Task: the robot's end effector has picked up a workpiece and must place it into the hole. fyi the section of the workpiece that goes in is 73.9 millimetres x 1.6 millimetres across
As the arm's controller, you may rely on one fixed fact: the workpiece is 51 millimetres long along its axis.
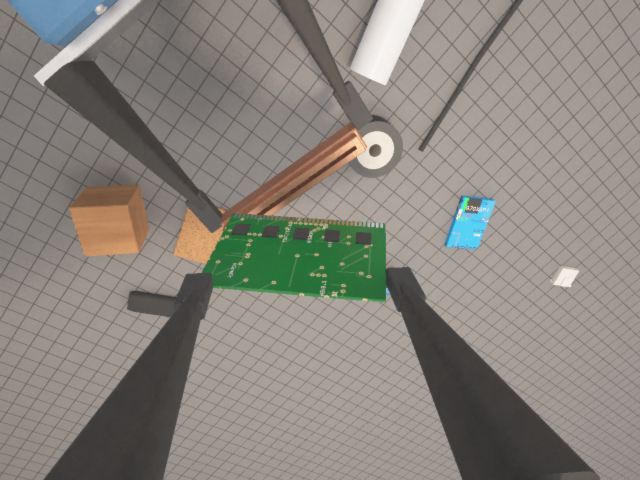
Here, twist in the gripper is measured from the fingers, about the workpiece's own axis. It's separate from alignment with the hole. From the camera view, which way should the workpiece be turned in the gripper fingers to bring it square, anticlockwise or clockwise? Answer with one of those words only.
clockwise
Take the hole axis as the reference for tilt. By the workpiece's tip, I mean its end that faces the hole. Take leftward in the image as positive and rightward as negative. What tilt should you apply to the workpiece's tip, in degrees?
13°
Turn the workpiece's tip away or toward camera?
away
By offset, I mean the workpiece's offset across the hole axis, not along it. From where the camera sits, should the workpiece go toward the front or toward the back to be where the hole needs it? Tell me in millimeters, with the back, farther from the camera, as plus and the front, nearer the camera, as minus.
-12 mm
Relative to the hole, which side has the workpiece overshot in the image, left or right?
Right
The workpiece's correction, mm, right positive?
-6 mm
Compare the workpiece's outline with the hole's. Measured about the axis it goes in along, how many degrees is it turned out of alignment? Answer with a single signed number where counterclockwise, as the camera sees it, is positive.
-35 degrees
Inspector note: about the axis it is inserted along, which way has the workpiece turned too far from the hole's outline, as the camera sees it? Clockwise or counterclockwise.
clockwise
